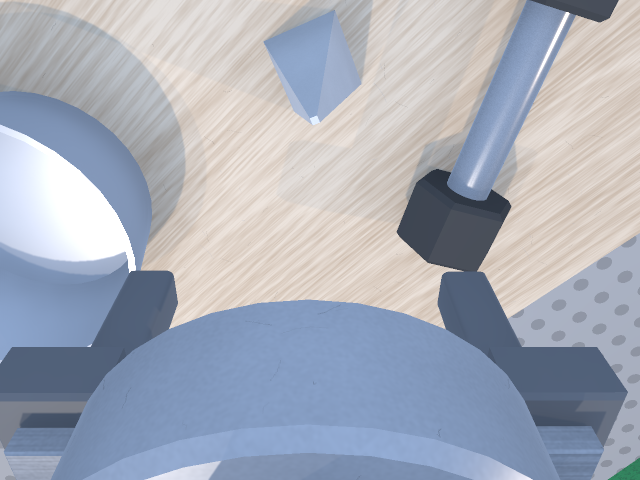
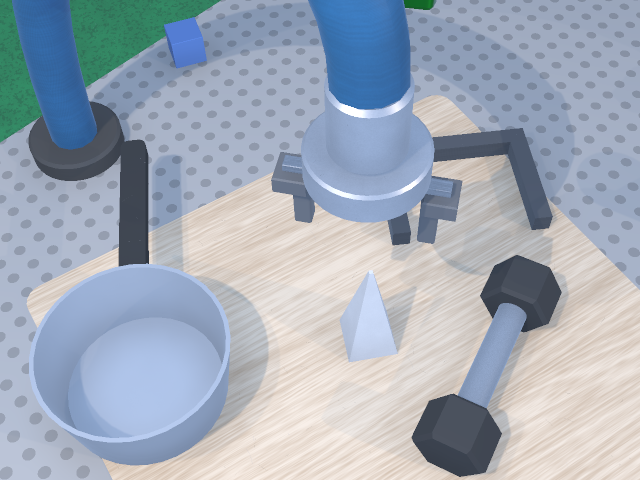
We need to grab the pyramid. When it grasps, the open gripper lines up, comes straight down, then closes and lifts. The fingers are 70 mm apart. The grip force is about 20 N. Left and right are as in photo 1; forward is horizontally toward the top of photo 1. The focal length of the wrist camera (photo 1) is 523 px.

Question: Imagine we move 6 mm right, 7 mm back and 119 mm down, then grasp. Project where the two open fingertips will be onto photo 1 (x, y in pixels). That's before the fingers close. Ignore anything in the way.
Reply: (247, 149) and (396, 151)

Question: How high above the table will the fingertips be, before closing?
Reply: 64 mm

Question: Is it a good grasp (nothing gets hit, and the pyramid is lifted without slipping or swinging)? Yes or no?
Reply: No
